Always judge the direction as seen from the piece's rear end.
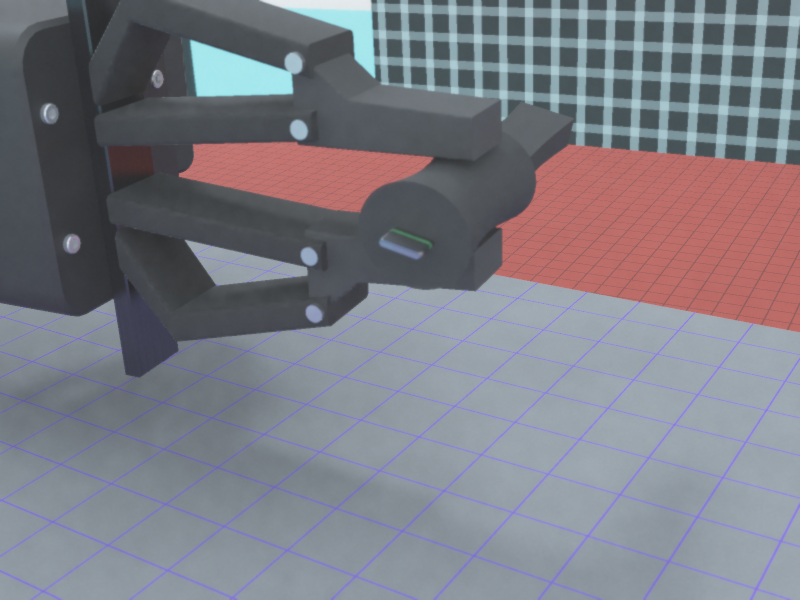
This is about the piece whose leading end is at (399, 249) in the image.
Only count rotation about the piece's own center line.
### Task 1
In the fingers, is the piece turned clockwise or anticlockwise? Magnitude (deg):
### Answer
anticlockwise, 14°
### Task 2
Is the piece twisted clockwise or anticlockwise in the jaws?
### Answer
anticlockwise
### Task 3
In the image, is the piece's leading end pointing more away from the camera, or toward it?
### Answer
toward
